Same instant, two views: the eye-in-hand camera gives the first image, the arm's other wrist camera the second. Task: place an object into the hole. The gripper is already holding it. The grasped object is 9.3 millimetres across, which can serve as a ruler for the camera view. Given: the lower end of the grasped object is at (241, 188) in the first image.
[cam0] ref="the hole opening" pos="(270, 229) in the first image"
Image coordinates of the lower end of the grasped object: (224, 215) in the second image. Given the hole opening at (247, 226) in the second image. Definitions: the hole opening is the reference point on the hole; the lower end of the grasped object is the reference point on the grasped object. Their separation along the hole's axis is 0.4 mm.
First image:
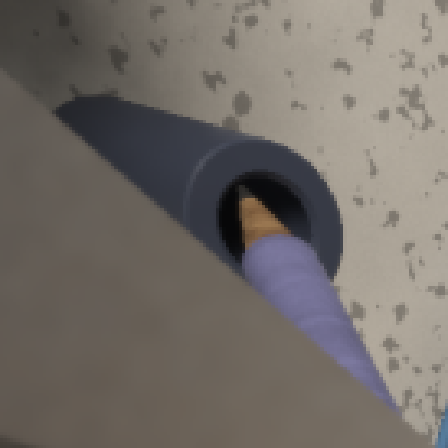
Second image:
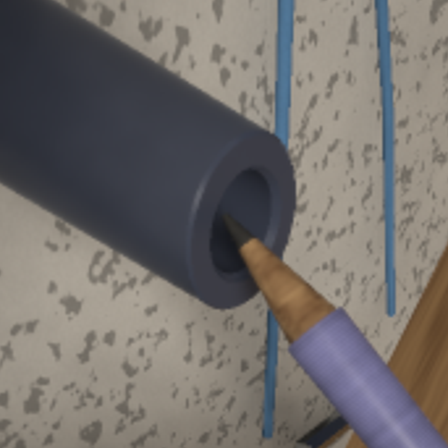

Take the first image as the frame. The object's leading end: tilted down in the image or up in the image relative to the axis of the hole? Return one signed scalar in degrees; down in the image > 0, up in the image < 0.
-30

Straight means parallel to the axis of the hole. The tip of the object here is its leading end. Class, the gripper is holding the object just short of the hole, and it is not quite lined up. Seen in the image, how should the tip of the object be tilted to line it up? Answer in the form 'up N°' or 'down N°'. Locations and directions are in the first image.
down 30°

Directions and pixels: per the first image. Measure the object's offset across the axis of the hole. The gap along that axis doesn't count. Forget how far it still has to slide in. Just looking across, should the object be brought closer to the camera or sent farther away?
farther away

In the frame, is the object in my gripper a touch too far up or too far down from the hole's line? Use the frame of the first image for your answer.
up

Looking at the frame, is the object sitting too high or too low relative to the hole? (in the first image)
Too high

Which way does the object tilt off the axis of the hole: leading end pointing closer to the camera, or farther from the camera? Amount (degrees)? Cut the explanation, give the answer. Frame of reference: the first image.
farther, 5 degrees
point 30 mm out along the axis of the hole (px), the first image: (402, 275)
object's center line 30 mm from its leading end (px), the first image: (321, 344)
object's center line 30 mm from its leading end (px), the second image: (389, 422)
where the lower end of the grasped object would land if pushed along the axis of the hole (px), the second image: (221, 213)
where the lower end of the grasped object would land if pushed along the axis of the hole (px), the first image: (239, 187)
